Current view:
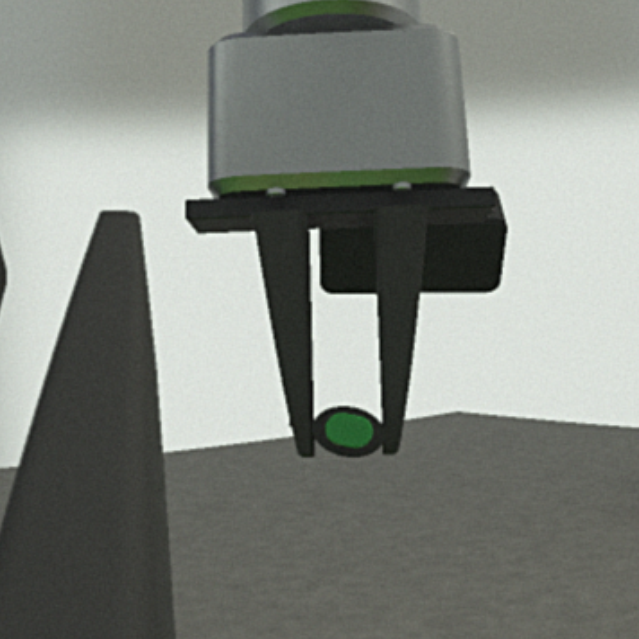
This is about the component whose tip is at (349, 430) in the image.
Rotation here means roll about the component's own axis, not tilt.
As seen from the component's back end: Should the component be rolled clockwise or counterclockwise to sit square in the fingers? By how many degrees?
13° clockwise
